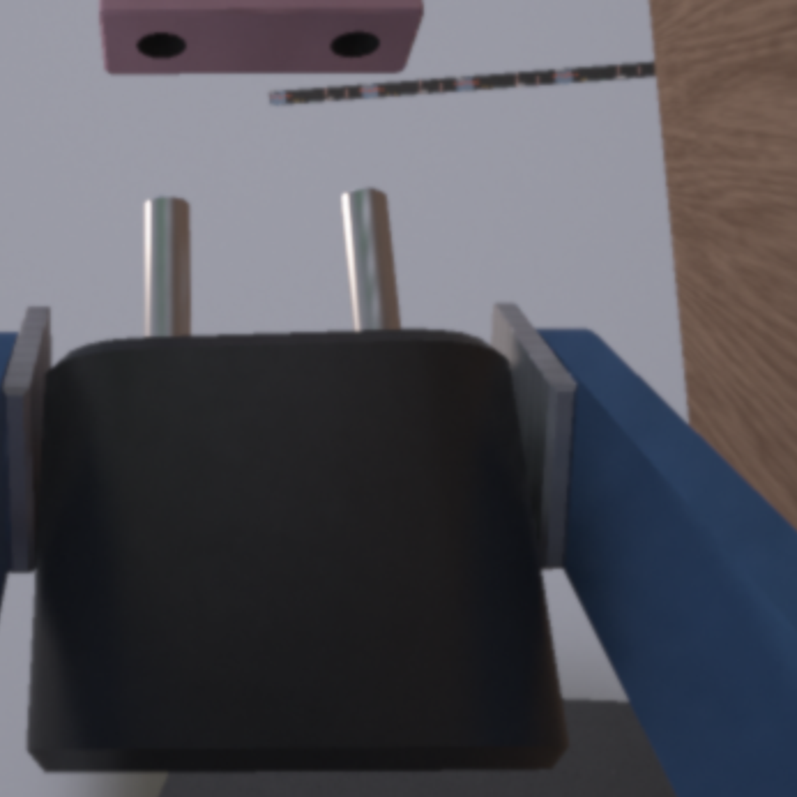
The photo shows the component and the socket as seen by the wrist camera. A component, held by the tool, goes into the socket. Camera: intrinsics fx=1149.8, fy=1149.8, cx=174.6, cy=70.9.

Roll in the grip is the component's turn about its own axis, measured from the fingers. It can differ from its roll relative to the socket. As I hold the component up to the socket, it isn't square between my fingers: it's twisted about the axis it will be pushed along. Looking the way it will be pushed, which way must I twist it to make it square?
Clockwise

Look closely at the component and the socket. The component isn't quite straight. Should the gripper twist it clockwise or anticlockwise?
clockwise

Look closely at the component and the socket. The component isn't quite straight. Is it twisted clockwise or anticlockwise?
anticlockwise

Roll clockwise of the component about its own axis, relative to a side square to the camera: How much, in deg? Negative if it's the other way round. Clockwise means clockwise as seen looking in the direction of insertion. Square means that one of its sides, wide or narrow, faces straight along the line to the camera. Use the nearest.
+0.4

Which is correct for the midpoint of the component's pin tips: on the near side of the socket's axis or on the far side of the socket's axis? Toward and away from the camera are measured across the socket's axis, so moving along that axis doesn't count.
Far side

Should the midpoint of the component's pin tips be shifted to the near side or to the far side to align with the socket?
Near side
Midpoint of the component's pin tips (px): [265, 197]
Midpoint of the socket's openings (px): [258, 45]

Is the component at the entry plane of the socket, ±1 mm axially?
No
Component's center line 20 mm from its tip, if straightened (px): [275, 405]
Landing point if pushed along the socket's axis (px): [259, 79]
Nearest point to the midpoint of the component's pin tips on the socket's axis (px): [264, 168]
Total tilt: 0.0°
